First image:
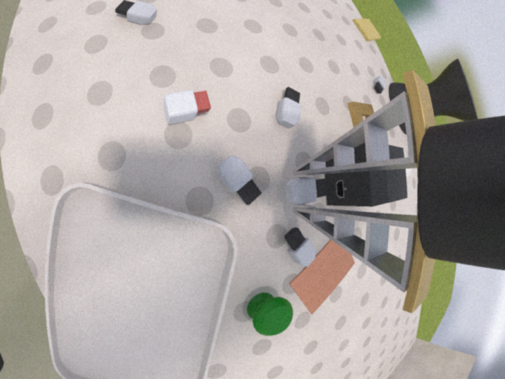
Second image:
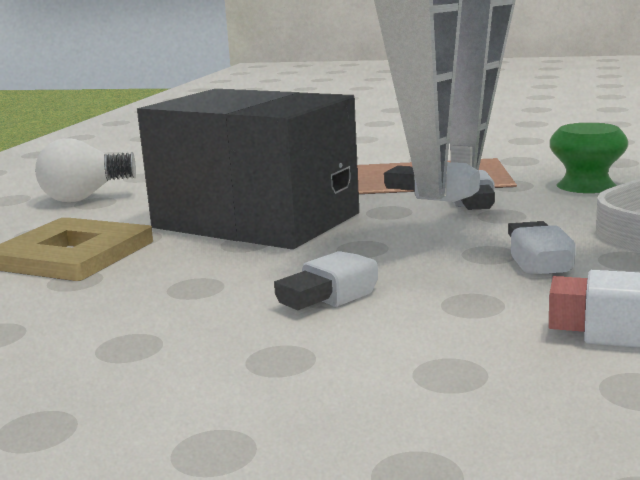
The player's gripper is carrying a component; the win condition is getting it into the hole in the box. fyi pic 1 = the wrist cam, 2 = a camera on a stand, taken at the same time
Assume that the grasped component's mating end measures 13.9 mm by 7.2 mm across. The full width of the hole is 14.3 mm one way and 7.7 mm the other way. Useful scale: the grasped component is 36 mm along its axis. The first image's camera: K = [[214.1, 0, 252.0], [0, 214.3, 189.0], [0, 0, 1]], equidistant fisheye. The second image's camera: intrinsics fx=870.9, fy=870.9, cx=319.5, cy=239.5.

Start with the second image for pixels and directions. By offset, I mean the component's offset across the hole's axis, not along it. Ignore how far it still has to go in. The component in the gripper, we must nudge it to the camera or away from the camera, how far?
Away from the camera, 4 mm.

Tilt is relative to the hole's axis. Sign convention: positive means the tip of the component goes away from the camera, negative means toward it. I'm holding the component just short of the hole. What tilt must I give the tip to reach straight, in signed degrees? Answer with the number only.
4

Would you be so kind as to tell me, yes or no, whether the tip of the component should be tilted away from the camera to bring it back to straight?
Yes

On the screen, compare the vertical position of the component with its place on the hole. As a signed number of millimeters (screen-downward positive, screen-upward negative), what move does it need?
+3 mm

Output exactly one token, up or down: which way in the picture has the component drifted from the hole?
up
